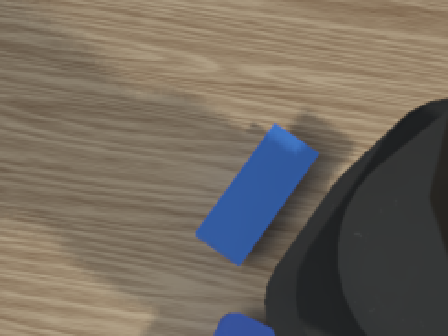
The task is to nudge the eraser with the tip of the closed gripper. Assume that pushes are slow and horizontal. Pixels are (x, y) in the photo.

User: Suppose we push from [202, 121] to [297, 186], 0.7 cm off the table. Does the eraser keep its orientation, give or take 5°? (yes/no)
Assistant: no
